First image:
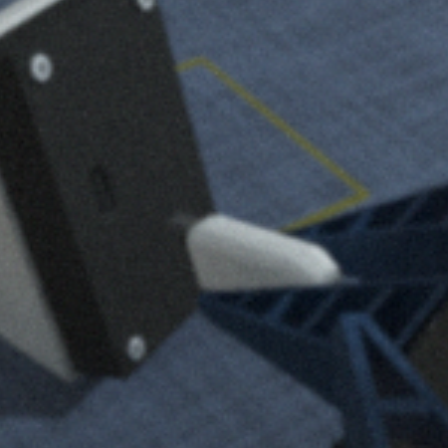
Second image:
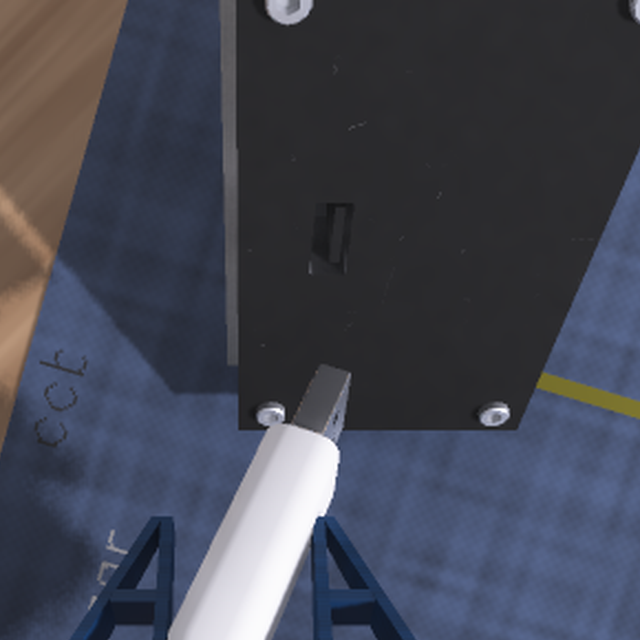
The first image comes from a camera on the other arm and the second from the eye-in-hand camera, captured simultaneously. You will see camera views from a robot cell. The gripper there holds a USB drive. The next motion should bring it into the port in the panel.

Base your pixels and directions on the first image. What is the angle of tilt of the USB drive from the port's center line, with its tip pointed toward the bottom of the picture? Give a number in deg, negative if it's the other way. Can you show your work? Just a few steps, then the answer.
Tip at (180, 241)
30 mm back along its center line: (264, 272)
If it were straight, that would be at (302, 246)
The difference has a component of 25.9 px toward the bottom of the picture
At about 5.1 px/mm, that's 25.9 / 5.1 = 5.1 mm
Its rear end leans asin(5.1 / 30) = 10° that way, so its tip points toward the top of the picture
Final answer: -10
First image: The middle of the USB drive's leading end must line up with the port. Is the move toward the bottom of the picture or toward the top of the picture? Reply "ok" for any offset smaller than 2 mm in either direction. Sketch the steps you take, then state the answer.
Tip at (180, 241), port at (103, 193)
Gap along the axis ≈ 17.1 mm
Pushed straight in, it lands at (119, 238)
Its miss has a component of 45.3 px toward the bottom of the picture
Scale that way ≈ 4.43 px/mm
Offset = 45.3 / 4.43 = 10.2 mm
Final answer: Up
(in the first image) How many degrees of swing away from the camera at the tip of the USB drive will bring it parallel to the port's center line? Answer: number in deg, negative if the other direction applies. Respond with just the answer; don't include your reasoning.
-20
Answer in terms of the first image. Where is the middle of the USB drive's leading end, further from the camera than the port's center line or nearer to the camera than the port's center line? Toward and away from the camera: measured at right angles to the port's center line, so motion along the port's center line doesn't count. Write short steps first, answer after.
The first image: tip at (180, 241), port at (103, 193)
The second image: tip at (331, 395), port at (331, 240)
Let g be the gap along the axis, d the offset away from the first image's camera, and s the offset downward in the first image
s ≈ 10.2 mm
In the first image it looks 16.8 mm out along the axis: 0.76 g + 0.65 d - 0.02 s = 16.8
In the second image it looks -1.3 mm across the axis (right is positive): 0.79 d - 0.61 s = -1.3
Solving: g = 17.0 mm, d = 6.2 mm
Final answer: Further
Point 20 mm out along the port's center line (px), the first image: (175, 193)
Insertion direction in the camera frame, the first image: [-0.69, -0.11, 0.72]
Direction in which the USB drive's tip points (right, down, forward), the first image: [-0.39, -0.29, 0.87]
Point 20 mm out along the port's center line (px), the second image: (338, 353)
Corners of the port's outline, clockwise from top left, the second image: (315, 202), (354, 202), (345, 275), (309, 275)
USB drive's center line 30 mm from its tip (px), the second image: (251, 572)
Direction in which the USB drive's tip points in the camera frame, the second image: [0.37, -0.80, 0.47]
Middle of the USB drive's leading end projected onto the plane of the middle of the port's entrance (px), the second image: (326, 303)
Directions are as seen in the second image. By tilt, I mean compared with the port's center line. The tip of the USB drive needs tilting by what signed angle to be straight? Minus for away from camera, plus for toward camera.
+4°
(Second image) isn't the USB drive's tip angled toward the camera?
no
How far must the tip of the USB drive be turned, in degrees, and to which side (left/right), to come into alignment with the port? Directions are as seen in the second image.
22 degrees, left
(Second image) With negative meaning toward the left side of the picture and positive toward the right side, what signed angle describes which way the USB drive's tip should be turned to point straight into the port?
-22°
